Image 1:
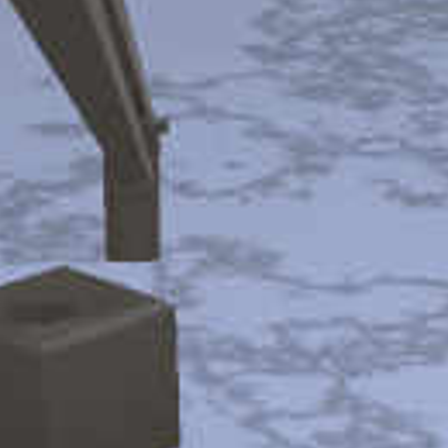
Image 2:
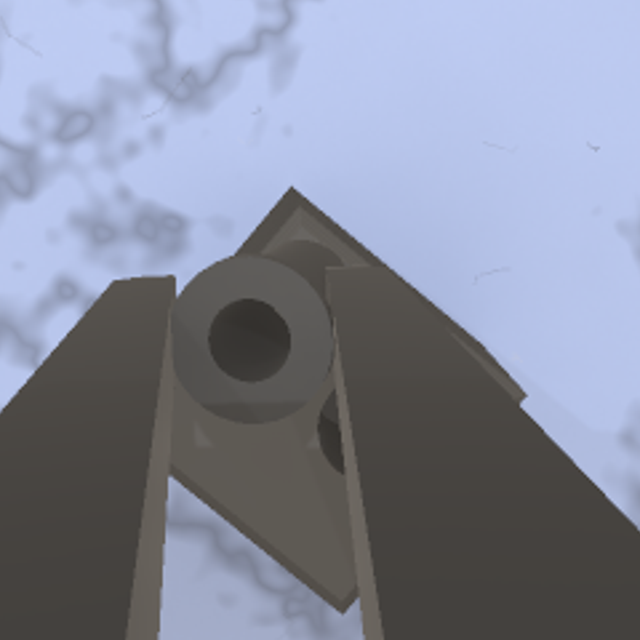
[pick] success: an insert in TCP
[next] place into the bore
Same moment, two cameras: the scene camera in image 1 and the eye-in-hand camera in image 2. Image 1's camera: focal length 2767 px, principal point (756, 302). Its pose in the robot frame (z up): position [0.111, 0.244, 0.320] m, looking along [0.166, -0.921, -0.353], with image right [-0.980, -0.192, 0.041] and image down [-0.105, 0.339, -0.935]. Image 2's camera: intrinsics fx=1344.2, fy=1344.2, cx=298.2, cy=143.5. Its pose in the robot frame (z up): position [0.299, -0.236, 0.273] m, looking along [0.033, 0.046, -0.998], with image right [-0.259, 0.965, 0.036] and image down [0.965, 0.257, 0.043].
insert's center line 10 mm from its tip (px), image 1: (132, 206)

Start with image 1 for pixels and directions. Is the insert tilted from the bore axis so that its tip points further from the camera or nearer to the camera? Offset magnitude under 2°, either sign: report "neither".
nearer

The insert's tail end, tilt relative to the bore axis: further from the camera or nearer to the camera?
further
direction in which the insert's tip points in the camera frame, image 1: [-0.02, 0.99, 0.16]

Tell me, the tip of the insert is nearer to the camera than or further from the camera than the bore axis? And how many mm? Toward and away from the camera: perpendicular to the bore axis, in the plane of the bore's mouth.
further, 5 mm

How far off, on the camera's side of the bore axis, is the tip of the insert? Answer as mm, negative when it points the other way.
-5
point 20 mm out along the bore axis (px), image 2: (392, 482)
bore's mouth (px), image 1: (40, 312)
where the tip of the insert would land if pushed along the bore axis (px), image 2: (298, 278)
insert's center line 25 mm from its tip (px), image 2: (252, 337)
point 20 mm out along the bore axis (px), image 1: (35, 213)
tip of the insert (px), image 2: (301, 290)
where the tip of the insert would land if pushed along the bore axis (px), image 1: (134, 298)
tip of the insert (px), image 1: (133, 258)
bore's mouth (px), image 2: (373, 428)
